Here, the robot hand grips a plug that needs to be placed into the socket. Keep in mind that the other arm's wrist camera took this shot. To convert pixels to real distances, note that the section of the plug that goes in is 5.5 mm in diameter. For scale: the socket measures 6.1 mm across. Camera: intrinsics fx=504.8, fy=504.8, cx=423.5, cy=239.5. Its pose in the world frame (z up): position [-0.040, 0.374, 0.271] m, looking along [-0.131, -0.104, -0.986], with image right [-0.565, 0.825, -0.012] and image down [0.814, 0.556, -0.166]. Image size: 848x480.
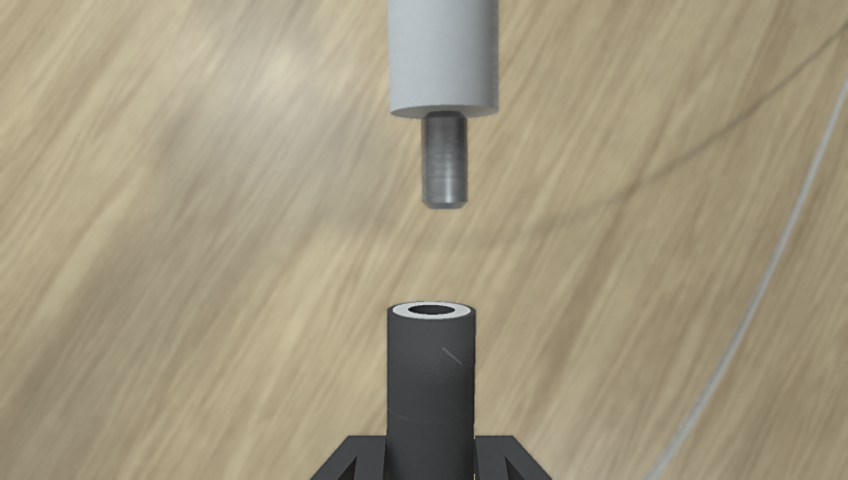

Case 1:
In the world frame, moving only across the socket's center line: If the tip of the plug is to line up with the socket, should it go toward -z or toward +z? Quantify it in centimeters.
0.4 cm -z
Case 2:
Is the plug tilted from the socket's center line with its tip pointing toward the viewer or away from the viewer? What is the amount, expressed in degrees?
2 degrees away
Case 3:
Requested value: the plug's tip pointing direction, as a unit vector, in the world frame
[0.79, 0.55, -0.27]
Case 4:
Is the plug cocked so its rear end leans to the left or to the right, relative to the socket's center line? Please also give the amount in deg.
1 degree left
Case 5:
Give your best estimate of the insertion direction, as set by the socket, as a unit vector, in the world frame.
[0.81, 0.54, -0.24]
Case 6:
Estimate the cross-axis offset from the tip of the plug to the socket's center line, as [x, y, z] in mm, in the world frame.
[0.0, -1.8, -4.0]
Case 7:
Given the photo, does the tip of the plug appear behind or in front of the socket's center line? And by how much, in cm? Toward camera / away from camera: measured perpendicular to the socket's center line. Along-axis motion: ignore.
0.4 cm in front
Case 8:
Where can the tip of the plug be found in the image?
[445, 208]
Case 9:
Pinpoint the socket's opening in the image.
[431, 309]
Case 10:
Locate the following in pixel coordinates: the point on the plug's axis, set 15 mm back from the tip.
[443, 77]
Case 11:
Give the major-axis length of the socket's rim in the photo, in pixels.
47
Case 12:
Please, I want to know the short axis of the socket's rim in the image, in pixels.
10
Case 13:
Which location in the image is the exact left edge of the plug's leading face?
[428, 209]
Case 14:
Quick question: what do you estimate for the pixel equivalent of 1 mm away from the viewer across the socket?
1.7
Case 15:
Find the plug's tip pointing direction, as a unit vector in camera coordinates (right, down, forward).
[0.01, 0.99, 0.11]
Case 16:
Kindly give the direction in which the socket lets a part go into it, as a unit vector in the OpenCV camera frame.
[-0.01, 1.00, 0.08]
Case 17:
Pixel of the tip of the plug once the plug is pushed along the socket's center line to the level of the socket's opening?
[443, 317]
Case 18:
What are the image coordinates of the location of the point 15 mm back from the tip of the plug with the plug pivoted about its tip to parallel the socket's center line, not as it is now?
[446, 78]
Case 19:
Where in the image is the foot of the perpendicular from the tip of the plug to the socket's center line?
[432, 208]
